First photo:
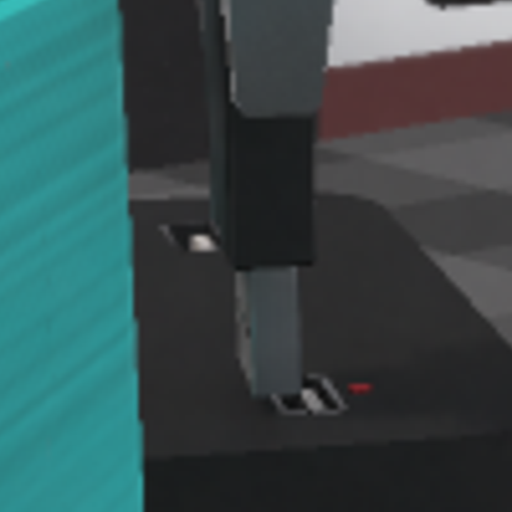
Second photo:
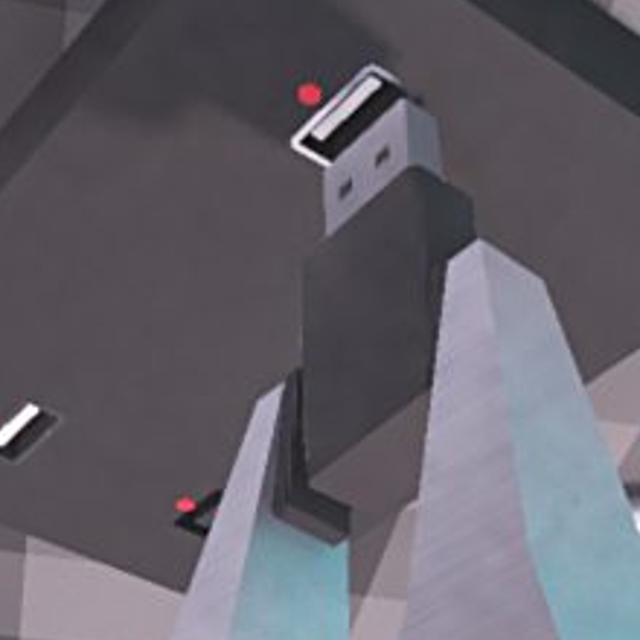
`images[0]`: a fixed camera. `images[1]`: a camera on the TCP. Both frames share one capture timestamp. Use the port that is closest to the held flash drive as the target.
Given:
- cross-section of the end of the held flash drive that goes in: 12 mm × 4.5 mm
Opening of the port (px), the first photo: (303, 394)
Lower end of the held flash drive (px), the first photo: (270, 375)
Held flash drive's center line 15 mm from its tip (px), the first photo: (263, 208)
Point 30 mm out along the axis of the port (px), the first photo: (293, 48)
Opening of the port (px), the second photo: (352, 118)
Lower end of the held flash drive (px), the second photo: (379, 144)
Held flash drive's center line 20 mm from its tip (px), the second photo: (389, 291)
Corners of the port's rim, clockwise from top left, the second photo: (296, 142), (372, 69), (410, 93), (334, 164)
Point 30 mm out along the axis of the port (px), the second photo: (341, 357)
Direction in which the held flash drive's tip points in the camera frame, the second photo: [-0.05, -0.73, 0.68]
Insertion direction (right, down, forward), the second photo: [0.01, -0.76, 0.64]
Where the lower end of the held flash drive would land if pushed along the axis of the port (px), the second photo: (379, 130)
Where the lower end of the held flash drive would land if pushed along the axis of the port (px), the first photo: (271, 398)

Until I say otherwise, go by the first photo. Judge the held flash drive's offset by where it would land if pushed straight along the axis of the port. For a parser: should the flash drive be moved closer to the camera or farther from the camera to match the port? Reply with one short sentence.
It should be moved farther from the camera.

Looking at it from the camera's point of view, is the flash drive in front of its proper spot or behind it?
front

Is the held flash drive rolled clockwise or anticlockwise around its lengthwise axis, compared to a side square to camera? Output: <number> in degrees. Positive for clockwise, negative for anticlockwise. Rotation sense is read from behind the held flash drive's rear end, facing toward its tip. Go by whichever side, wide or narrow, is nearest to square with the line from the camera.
-6

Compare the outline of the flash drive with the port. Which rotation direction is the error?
Clockwise

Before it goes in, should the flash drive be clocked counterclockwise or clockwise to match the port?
counterclockwise

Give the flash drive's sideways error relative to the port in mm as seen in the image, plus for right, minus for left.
-2.9 mm

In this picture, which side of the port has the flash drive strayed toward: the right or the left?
It has strayed toward the left.

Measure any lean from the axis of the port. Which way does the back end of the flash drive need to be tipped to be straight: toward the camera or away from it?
The back end needs to be tipped away from the camera.

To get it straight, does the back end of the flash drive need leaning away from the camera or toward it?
Away from the camera

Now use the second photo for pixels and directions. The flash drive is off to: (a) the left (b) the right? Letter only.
b

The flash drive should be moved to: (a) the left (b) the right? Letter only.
a
